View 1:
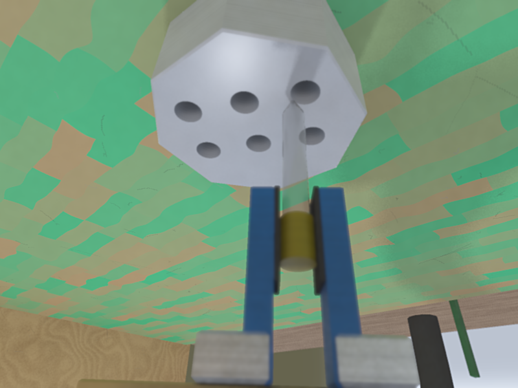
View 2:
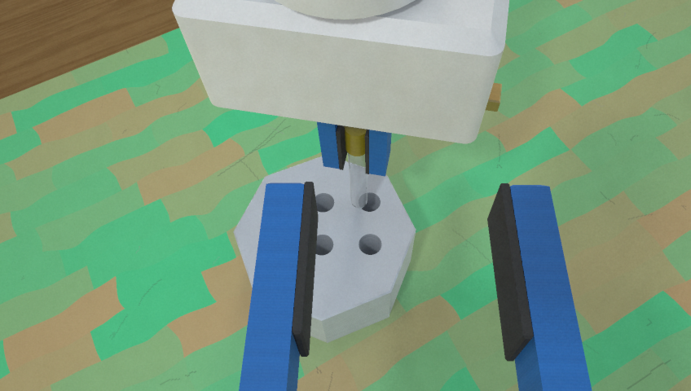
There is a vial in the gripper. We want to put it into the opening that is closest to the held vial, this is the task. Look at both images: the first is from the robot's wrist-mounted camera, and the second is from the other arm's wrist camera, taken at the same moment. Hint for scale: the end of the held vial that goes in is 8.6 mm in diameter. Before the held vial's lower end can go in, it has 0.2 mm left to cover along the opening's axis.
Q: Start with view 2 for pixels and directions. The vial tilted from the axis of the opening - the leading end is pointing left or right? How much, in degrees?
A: 0°
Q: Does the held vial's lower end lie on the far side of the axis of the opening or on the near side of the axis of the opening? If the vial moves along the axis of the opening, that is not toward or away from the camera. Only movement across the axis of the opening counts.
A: Near side
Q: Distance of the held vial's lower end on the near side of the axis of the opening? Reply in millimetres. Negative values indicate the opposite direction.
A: 3.5
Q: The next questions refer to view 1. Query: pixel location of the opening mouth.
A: (305,92)
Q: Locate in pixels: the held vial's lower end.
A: (292,102)
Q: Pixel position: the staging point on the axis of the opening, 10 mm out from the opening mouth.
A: (306,110)
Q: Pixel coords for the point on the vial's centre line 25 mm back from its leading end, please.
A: (294,147)
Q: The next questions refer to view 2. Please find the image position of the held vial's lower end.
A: (359,207)
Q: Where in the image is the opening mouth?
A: (369,201)
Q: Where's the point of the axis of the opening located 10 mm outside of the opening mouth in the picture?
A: (369,192)
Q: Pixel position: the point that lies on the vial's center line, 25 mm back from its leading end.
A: (358,182)
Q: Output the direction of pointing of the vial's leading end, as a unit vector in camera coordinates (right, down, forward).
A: [0.04, 0.51, 0.86]
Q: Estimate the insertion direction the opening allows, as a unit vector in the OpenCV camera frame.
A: [0.04, 0.49, 0.87]
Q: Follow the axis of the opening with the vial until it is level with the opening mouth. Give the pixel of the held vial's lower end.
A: (359,208)
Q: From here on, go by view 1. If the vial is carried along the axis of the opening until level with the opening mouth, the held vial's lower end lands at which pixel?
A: (292,102)
